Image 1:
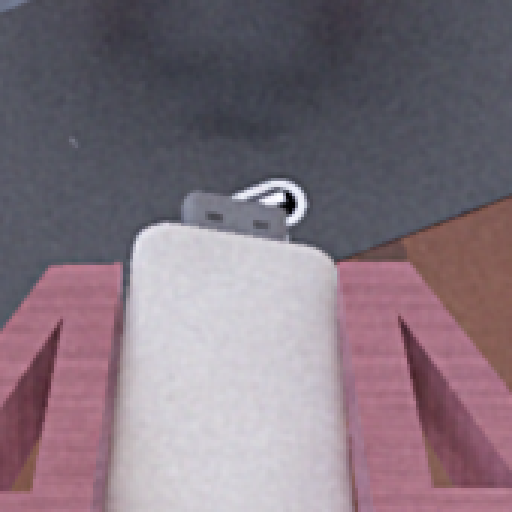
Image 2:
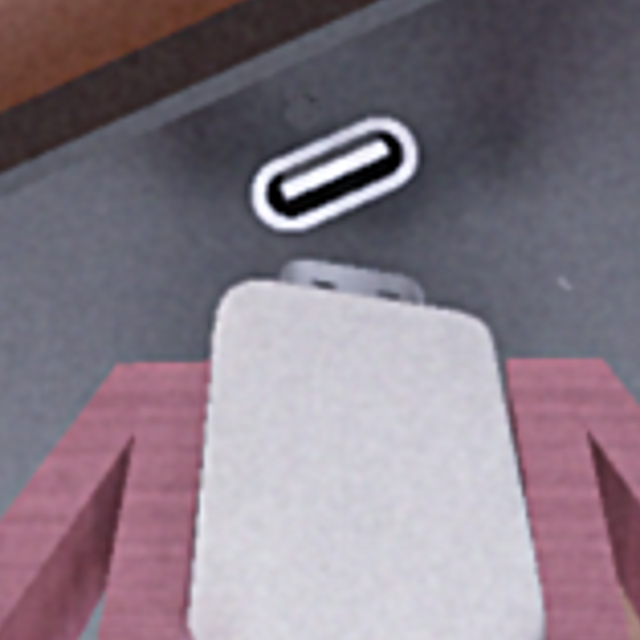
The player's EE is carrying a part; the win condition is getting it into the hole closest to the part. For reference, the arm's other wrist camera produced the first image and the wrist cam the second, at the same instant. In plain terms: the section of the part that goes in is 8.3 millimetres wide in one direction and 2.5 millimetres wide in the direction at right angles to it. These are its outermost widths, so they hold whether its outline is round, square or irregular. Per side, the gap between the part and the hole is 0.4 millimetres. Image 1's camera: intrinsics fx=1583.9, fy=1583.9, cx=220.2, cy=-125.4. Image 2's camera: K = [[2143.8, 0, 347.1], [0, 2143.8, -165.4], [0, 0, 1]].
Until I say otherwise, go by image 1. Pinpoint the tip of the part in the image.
(235, 209)

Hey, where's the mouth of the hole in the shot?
(246, 215)

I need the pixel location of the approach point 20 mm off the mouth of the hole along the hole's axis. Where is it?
(248, 379)

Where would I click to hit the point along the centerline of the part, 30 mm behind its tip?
(229, 493)

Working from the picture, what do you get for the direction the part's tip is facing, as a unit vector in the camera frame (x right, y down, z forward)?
[0.02, -0.38, 0.92]

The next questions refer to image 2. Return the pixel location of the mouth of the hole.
(334, 174)

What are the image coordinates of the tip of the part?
(350, 286)

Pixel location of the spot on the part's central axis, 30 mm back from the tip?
(366, 570)

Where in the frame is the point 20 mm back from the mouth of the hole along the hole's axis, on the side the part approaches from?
(335, 318)

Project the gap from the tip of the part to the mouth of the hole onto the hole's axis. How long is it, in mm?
5.8 mm

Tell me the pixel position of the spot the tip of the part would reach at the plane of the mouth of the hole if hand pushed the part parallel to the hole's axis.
(349, 246)

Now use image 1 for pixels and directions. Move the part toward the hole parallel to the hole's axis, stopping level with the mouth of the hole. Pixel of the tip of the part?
(235, 168)

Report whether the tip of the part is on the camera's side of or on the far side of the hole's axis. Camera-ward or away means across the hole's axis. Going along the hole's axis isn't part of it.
Camera's side

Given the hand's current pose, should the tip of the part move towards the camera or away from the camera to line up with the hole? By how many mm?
Away, 4.6 mm

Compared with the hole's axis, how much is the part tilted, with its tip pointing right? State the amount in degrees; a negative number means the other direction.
+1

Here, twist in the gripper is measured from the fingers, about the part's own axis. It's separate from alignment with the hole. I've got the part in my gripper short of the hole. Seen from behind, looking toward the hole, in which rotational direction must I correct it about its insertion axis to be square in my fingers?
Counter-clockwise

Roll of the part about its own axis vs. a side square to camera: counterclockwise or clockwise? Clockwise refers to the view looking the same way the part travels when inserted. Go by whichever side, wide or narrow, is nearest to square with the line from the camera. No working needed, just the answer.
Clockwise

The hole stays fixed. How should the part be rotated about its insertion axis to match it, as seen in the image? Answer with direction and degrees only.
counterclockwise 36 degrees

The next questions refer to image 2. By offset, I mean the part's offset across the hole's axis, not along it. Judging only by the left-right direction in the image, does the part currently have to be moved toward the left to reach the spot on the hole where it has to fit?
Yes
